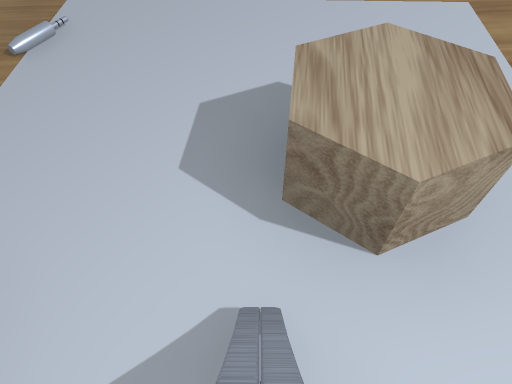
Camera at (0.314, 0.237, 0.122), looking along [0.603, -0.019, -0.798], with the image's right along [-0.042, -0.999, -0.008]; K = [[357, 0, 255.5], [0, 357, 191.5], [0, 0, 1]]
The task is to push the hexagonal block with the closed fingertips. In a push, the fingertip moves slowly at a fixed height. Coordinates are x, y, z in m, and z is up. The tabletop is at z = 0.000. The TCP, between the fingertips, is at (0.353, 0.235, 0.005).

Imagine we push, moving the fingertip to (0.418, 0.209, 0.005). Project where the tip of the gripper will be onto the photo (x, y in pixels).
(312, 160)

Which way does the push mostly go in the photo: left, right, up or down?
up

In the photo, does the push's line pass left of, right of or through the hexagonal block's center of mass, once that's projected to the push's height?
Left of it

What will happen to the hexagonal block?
It slides, and turns clockwise by about 20° (seen from above).
